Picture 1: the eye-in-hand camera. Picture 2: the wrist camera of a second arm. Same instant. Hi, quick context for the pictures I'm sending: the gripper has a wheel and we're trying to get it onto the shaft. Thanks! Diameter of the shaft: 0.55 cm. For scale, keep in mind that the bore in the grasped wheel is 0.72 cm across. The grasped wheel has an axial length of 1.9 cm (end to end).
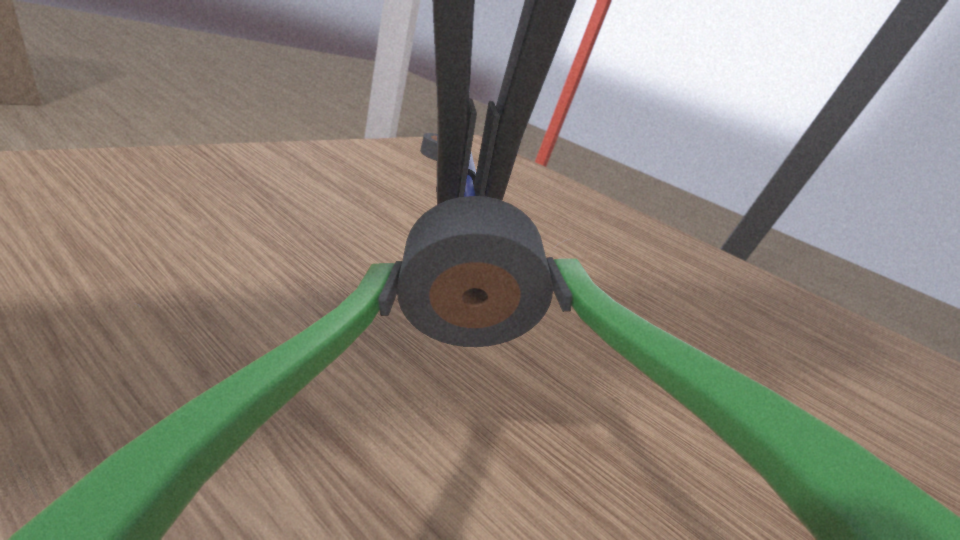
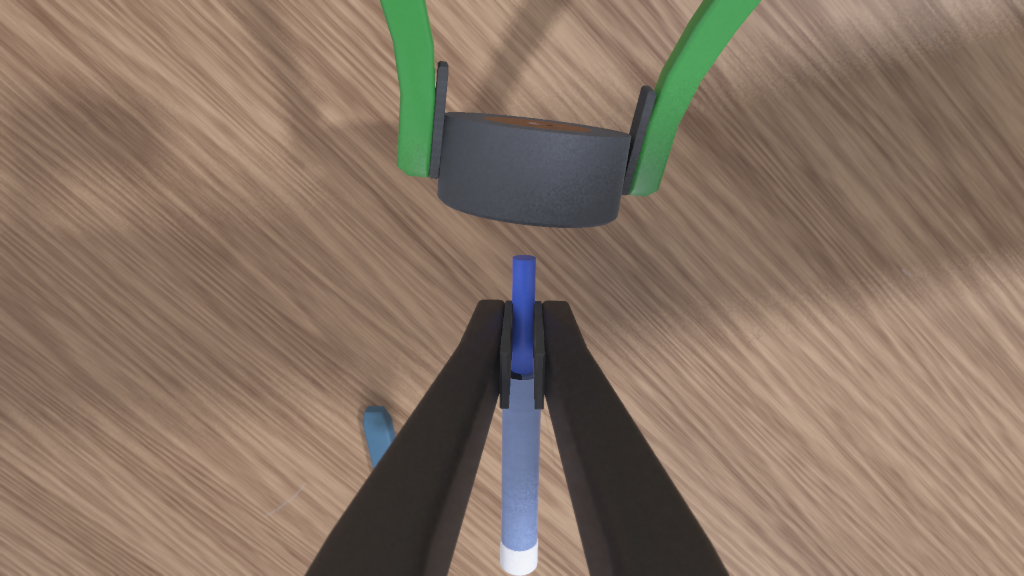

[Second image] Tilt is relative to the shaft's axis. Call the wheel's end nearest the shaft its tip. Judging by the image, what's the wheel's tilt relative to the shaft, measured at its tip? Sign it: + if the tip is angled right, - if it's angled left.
-5.7°
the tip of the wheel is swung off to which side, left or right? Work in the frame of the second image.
left
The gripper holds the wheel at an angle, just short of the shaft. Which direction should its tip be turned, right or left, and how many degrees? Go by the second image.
Right, 5.7 degrees
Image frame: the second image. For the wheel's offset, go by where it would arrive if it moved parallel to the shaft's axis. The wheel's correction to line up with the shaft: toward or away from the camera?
Toward
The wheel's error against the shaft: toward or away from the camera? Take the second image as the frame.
Away
